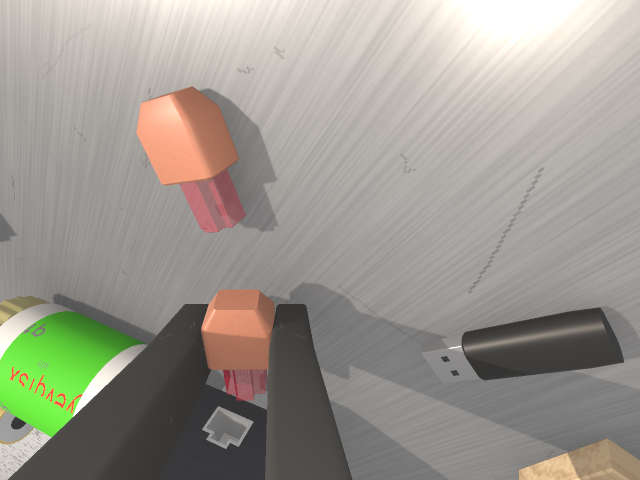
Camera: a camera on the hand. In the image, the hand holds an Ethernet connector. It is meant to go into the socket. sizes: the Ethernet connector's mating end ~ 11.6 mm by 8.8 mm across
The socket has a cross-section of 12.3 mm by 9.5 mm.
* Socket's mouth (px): (228, 425)
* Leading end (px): (247, 385)
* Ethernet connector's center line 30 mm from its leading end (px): (239, 314)
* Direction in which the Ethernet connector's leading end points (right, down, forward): [-0.02, 0.84, 0.54]
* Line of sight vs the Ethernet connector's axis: 38°
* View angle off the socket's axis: 31°
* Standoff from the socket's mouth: 19.8 mm
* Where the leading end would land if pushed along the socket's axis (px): (253, 420)
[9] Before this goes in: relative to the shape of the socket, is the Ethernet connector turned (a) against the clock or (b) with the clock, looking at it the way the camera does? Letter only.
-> a
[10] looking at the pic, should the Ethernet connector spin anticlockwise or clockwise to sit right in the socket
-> clockwise
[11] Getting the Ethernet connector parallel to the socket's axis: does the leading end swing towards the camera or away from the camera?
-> Away
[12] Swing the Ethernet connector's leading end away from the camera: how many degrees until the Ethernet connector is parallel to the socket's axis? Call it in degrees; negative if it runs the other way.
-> 2
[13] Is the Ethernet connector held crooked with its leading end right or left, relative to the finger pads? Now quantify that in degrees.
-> 0°
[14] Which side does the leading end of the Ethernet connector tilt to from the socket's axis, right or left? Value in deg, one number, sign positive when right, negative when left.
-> -1
